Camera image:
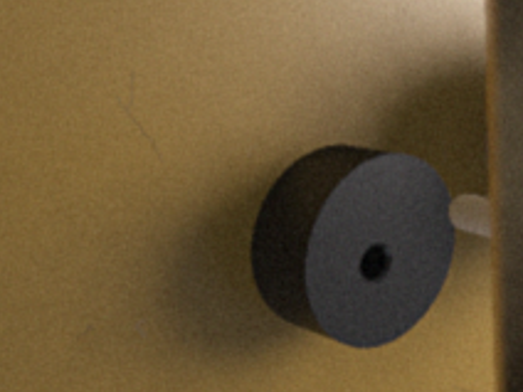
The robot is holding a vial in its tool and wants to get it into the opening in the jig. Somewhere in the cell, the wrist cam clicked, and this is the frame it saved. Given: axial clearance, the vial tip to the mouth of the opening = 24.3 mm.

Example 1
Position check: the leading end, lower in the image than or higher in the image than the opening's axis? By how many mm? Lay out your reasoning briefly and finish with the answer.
Leading end at (454, 208), opening at (375, 263)
Gap along the axis ≈ 24.3 mm
Pushed straight in, it lands at (381, 192)
Its miss has a component of 70.2 px toward the top of the picture
Scale that way ≈ 4.06 px/mm
Offset = 70.2 / 4.06 = 17.3 mm
Final answer: Higher, 17.3 mm
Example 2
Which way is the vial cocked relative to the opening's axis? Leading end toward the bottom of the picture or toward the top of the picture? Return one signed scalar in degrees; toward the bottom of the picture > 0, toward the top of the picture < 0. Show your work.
Leading end at (454, 208)
10 mm back along its center line: (486, 217)
If it were straight, that would be at (487, 215)
The difference has a component of 2.0 px toward the bottom of the picture
At about 4.49 px/mm, that's 2.0 / 4.49 = 0.4 mm
Its tail end leans asin(0.4 / 10) = 2° that way, so its leading end points toward the top of the picture
Final answer: -2
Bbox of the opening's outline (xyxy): [361, 245, 389, 281]
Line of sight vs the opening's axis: 44 degrees
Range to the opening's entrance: 20.1 cm
